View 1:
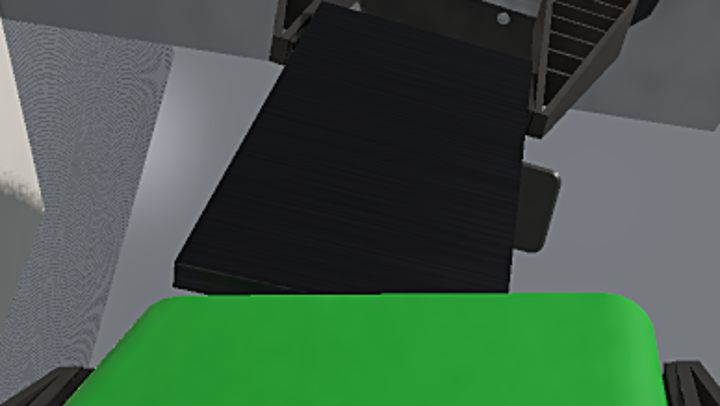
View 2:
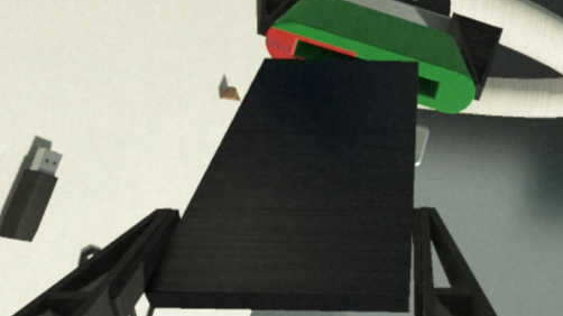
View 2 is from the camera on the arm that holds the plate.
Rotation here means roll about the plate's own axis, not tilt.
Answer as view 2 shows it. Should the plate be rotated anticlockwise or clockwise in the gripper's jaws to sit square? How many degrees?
0 degrees
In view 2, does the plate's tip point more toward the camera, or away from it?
away
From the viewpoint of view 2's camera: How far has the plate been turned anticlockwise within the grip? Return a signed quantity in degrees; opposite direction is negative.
0
